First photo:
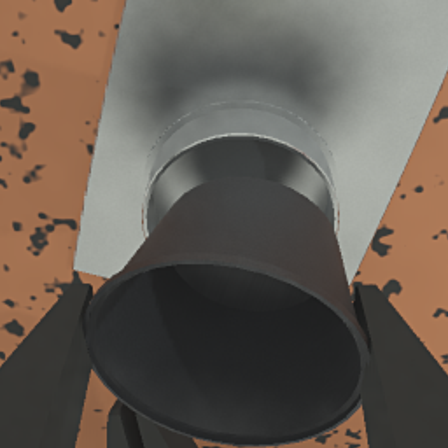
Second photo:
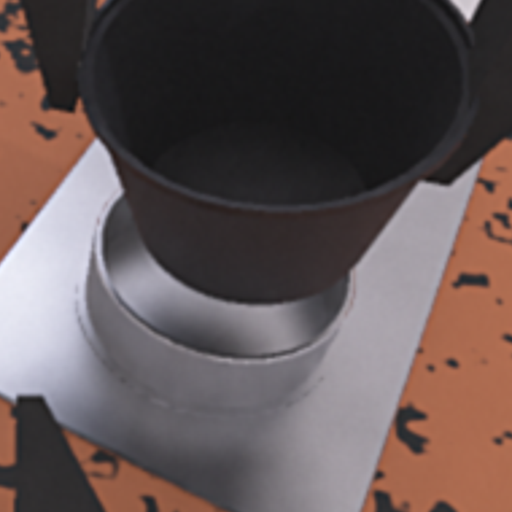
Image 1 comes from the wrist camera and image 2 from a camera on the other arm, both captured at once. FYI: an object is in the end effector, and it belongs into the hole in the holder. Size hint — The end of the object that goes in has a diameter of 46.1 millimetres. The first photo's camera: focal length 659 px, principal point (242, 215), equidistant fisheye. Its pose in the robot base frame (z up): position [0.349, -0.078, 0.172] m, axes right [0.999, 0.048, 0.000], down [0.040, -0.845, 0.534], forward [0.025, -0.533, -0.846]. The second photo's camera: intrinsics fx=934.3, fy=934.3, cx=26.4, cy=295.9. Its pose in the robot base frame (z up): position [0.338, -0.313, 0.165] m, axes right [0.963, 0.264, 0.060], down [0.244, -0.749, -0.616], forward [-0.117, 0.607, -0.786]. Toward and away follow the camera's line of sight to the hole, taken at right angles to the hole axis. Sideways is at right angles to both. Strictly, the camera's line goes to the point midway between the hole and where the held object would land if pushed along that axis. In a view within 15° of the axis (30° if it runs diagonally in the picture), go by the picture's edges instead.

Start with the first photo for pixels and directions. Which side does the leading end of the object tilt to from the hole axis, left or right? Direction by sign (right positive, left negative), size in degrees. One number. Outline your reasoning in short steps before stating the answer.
Leading end at (249, 249)
30 mm back along its center line: (230, 337)
If it were straight, that would be at (250, 327)
The difference has a component of 20.6 px left
At about 4.48 px/mm, that's 20.6 / 4.48 = 4.6 mm
Its tail end leans asin(4.6 / 30) = 9° that way, so its leading end points right
Final answer: +9
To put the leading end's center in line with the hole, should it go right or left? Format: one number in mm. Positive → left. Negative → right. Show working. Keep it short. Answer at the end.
Leading end at (249, 249), hole at (240, 224)
Gap along the axis ≈ 13.4 mm
Pushed straight in, it lands at (249, 221)
Its miss has a component of 8.7 px right
Scale that way ≈ 3.64 px/mm
Offset = 8.7 / 3.64 = 2.4 mm
Final answer: +2.4
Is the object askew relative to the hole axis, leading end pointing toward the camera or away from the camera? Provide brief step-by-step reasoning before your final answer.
Leading end at (249, 249)
30 mm back along its center line: (230, 337)
If it were straight, that would be at (250, 327)
The difference has a component of 11.4 px away from the camera
At about 3.29 px/mm, that's 11.4 / 3.29 = 3.5 mm
Its tail end leans asin(3.5 / 30) = 7° that way, so its leading end points toward the camera
Final answer: toward
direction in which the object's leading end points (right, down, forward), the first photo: [0.15, -0.62, 0.77]
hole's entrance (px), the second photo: (224, 252)
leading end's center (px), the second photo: (252, 207)
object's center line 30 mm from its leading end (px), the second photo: (267, 97)
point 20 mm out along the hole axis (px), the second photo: (248, 184)
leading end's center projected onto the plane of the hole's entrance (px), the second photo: (236, 251)
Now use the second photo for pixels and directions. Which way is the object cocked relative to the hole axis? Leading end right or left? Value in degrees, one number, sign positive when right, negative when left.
+8
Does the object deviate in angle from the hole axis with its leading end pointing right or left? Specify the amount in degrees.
right, 8 degrees
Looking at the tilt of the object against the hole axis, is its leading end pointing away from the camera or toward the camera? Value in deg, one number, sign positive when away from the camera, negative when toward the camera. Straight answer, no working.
+8
